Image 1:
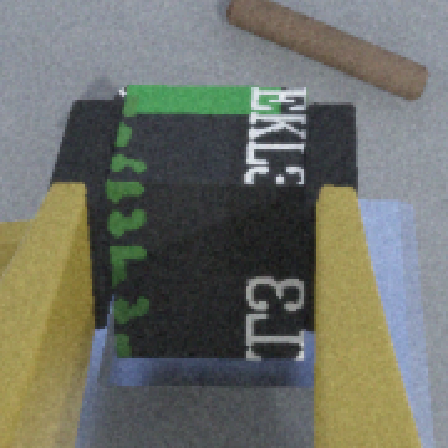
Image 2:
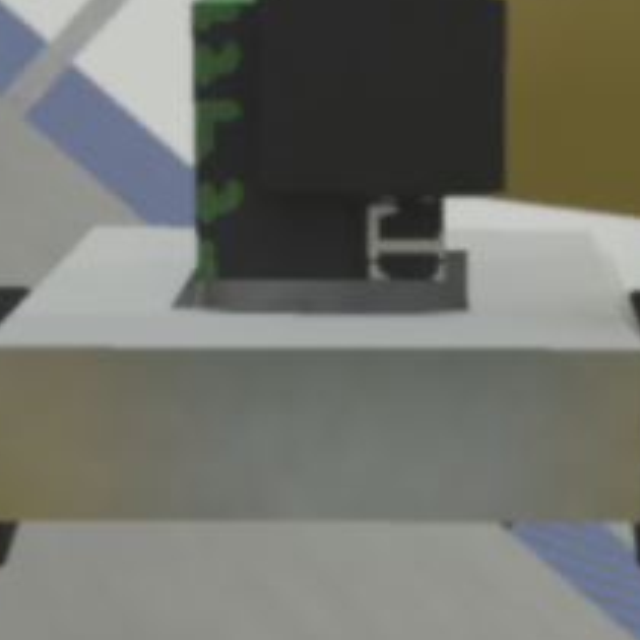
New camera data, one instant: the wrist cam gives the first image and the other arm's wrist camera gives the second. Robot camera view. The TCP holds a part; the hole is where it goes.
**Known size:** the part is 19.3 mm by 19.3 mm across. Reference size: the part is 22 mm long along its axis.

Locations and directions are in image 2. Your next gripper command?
It's lined up and straight, so push it straight in.
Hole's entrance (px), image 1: (216, 316)
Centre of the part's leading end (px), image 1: (215, 302)
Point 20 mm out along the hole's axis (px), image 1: (212, 161)
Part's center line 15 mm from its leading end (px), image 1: (213, 187)
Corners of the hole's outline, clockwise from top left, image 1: (122, 252), (322, 255), (321, 387), (96, 384)
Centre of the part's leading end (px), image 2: (328, 255)
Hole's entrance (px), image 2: (328, 277)
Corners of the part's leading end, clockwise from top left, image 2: (225, 232), (445, 233), (443, 281), (196, 280)
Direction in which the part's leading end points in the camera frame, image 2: [-0.01, 0.98, 0.20]
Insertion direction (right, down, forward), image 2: [-0.01, 0.98, 0.20]
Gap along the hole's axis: 1.9 mm
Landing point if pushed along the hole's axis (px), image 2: (328, 277)
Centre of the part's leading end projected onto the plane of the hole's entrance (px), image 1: (216, 316)
